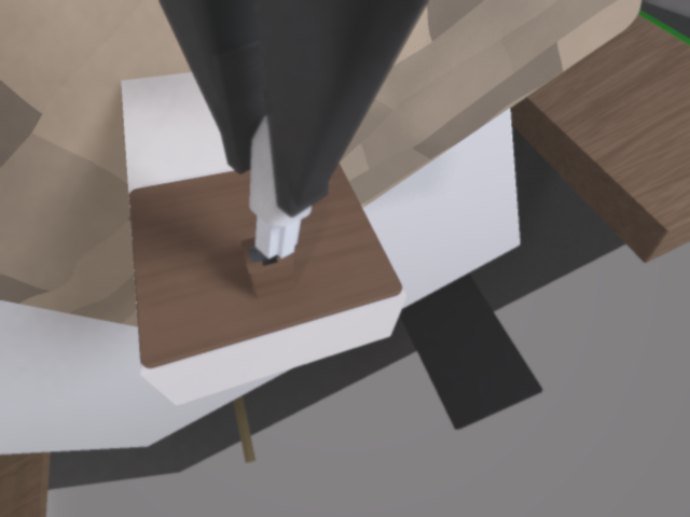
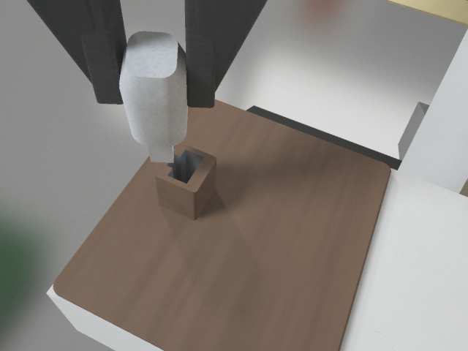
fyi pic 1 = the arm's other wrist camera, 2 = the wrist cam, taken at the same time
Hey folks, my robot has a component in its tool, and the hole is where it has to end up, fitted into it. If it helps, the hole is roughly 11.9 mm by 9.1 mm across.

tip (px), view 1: (276, 245)
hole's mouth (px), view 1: (266, 251)
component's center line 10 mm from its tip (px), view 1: (279, 222)
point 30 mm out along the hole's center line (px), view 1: (256, 190)
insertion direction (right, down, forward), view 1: [-0.07, 0.57, 0.82]
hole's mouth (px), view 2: (186, 166)
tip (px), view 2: (163, 145)
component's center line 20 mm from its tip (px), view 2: (159, 110)
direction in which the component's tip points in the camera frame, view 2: [-0.10, 0.38, 0.92]
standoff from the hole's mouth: 1.0 cm
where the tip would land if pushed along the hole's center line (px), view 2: (165, 165)
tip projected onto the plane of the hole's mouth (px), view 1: (278, 263)

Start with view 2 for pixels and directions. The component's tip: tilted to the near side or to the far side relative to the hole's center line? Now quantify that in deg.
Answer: far side, 13°

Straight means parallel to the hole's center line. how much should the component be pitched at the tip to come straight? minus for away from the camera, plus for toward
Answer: +13°

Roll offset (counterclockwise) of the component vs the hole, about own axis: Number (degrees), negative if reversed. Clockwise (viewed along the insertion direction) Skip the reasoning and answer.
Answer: 26

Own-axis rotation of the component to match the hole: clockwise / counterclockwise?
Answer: clockwise

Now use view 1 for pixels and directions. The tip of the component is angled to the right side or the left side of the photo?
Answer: It is angled to the left side.

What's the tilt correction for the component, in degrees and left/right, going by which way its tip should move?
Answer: 10° right
